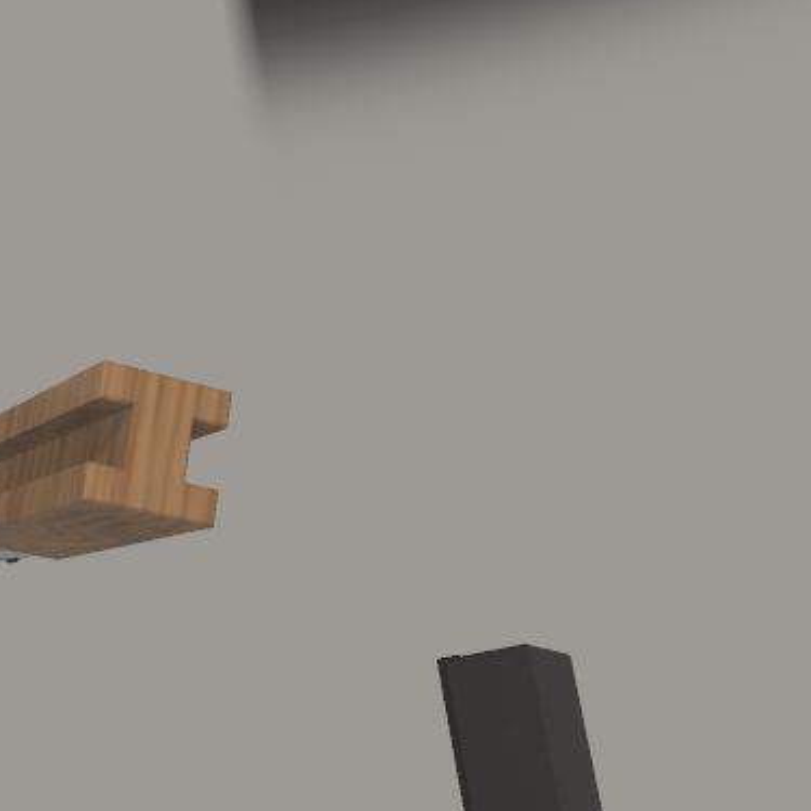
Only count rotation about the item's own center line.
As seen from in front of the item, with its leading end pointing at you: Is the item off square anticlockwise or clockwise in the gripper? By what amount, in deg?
clockwise, 13 degrees
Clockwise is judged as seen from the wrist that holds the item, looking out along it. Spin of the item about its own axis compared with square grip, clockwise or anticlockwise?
anticlockwise
